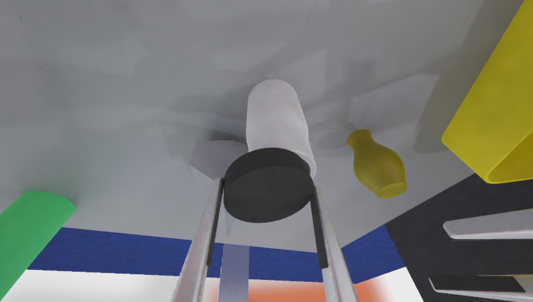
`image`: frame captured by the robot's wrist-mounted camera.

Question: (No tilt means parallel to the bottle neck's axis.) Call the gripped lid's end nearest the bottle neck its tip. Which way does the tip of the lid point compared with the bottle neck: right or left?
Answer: Left
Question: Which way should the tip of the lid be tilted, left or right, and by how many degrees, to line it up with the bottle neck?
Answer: Right, 7 degrees
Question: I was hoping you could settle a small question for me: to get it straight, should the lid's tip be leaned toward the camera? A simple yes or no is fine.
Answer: Yes
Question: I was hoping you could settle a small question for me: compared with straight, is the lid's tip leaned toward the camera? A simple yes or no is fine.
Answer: No
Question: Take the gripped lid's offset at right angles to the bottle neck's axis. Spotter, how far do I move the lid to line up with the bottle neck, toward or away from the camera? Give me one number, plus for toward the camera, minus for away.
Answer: -1.3 mm
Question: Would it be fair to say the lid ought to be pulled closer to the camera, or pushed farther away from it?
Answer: pushed
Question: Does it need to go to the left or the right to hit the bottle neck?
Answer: right
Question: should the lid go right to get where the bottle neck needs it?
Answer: yes
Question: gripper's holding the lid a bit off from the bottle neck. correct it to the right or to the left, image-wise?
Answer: to the right
